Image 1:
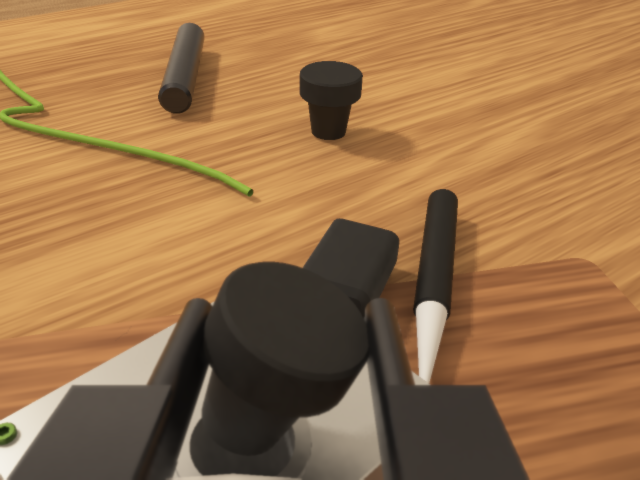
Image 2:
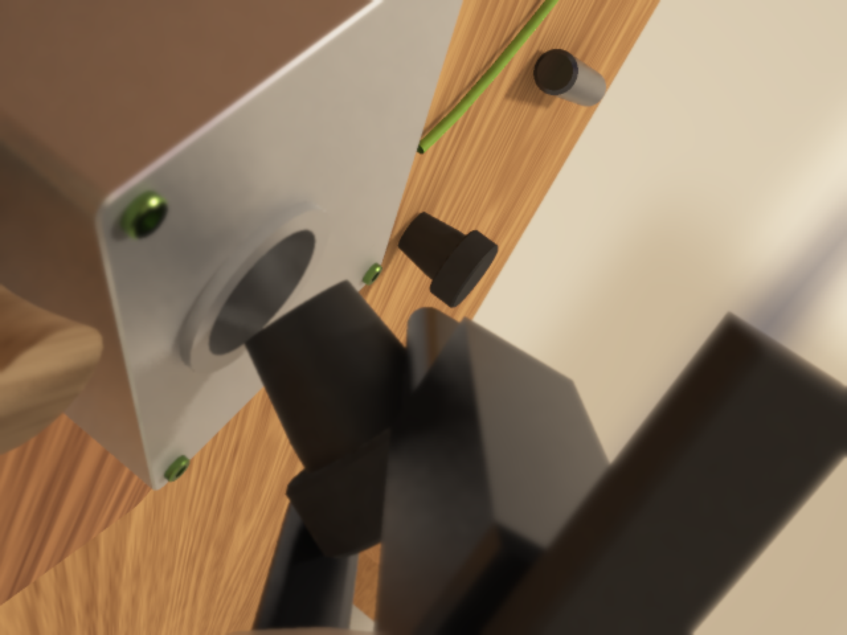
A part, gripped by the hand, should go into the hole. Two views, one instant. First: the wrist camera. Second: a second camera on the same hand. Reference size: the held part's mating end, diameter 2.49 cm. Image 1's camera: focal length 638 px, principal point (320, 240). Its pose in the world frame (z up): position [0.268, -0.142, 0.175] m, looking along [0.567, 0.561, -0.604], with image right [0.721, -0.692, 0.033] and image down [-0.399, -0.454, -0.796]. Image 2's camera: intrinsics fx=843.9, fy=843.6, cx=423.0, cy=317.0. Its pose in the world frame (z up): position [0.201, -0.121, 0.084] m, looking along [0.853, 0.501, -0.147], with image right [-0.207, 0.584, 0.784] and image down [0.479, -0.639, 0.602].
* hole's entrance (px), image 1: (242, 440)
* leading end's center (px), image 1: (241, 419)
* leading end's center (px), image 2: (296, 312)
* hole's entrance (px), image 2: (264, 293)
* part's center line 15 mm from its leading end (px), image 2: (345, 388)
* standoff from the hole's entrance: 6 mm
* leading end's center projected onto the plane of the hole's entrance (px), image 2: (270, 291)
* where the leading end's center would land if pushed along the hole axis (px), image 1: (242, 434)
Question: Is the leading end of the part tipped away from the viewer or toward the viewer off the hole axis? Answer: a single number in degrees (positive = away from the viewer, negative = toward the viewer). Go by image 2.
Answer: -11.1
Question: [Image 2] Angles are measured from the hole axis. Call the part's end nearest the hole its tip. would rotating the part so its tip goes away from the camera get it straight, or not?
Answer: yes
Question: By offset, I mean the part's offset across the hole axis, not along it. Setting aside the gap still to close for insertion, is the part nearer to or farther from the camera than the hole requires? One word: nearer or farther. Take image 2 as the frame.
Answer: farther
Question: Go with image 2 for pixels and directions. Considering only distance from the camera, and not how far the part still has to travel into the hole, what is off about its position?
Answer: It is too far from the camera
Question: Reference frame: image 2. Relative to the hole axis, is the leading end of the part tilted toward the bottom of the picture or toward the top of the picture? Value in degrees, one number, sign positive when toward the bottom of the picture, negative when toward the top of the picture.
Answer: -19.0
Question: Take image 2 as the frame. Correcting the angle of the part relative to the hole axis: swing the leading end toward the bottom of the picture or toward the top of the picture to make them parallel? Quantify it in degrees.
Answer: 19.0° down
